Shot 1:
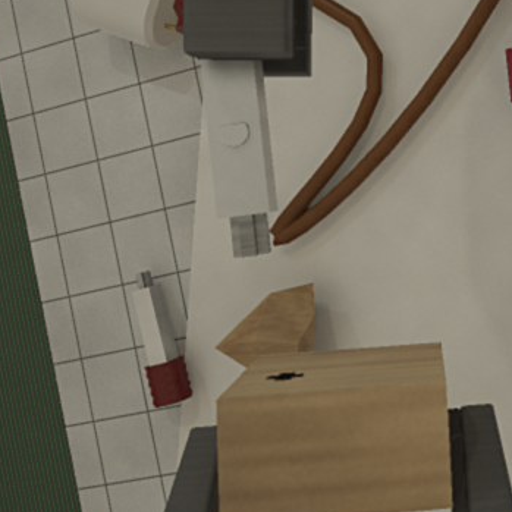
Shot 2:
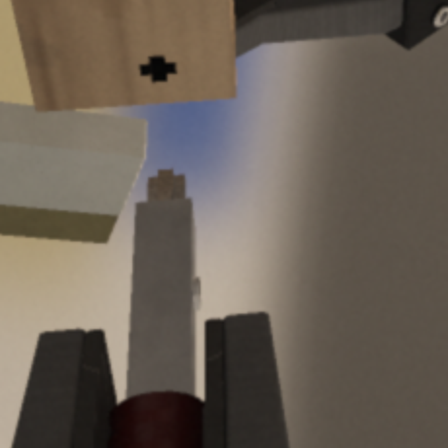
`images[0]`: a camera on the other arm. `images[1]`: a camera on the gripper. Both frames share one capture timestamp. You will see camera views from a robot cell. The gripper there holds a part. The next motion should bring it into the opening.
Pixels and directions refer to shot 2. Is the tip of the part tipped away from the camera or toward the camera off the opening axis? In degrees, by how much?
4° toward

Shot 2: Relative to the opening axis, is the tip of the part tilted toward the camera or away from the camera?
Toward

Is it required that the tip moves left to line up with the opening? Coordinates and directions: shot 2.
Yes

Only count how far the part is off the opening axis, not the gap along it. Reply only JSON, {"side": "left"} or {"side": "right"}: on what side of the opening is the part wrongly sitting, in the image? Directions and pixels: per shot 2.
{"side": "right"}

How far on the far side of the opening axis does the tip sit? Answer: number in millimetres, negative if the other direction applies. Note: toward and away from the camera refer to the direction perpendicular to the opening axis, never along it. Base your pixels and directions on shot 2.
+3

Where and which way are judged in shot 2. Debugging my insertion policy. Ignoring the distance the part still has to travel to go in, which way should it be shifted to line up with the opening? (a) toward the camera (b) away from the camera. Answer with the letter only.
a

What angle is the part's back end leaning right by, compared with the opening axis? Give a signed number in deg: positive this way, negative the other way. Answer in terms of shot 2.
+1

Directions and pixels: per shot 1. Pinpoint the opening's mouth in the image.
(285, 376)

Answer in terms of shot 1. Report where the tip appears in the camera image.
(252, 255)

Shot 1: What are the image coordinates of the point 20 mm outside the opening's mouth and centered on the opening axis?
(279, 232)

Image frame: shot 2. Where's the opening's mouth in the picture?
(158, 69)

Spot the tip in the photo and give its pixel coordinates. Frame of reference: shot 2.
(167, 180)

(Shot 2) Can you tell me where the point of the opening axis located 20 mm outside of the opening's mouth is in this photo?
(152, 179)

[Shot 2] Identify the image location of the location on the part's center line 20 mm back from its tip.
(163, 320)

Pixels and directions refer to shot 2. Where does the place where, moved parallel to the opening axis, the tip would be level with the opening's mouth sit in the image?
(170, 86)

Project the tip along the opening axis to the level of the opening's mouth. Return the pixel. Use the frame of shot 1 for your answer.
(257, 380)
